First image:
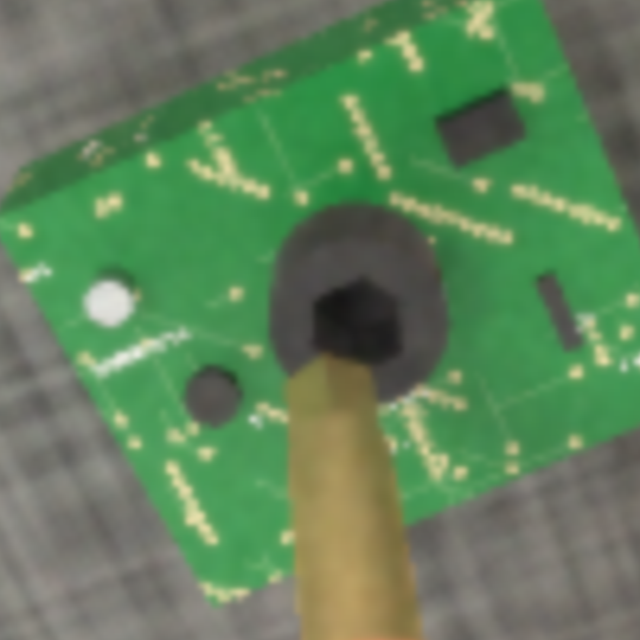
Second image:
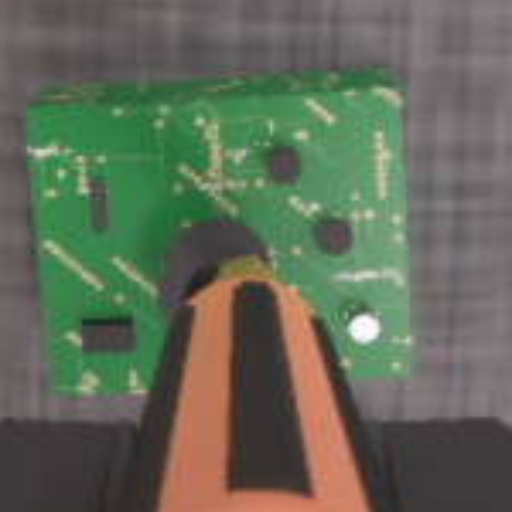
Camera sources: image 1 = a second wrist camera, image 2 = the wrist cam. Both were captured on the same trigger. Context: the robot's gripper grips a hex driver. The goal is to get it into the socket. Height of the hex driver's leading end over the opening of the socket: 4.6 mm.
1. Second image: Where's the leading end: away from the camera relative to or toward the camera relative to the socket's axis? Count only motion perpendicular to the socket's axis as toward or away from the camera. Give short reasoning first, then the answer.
The second image: leading end at (244, 283), socket at (215, 294)
The first image: leading end at (331, 392), socket at (359, 326)
Let g be the gap along the axis, d the offset away from the second image's camera, and s the offset to the right in the second image
s ≈ 3.9 mm
In the second image it looks -1.7 mm out along the axis: 0.33 g + 0.94 d - 0.03 s = -1.7
In the first image it looks 5.6 mm out along the axis: 0.36 g - 0.9 d + 0.23 s = 5.6
Solving: g = 4.7 mm, d = -3.3 mm
Answer: Toward

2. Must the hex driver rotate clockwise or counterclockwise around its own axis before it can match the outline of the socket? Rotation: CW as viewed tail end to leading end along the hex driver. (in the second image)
Clockwise

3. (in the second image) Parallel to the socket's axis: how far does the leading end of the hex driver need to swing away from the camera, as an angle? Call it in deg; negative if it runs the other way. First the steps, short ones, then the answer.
If it were straight, the hex driver would be seen about 19° from end-on
It's seen about 9° from end-on
Its tail end leans 19 - 9 = 10° toward the camera, so its leading end points away from the camera
Answer: -10

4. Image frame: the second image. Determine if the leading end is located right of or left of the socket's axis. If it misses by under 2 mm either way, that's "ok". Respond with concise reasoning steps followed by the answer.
Leading end at (244, 283), socket at (215, 294)
Gap along the axis ≈ 4.6 mm
Pushed straight in, it lands at (244, 273)
Its miss has a component of 28.5 px right
Scale that way ≈ 7.27 px/mm
Offset = 28.5 / 7.27 = 3.9 mm
Answer: Right

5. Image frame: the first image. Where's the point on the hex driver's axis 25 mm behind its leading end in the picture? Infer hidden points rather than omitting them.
(353, 570)

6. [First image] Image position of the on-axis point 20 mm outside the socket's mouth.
(367, 418)

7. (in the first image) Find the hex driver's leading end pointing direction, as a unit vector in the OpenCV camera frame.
[-0.13, -0.53, 0.84]

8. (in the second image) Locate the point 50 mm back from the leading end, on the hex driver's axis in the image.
(247, 366)

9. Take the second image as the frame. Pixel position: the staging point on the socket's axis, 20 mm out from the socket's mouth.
(211, 346)

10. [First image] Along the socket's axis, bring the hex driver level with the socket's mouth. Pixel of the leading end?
(330, 372)
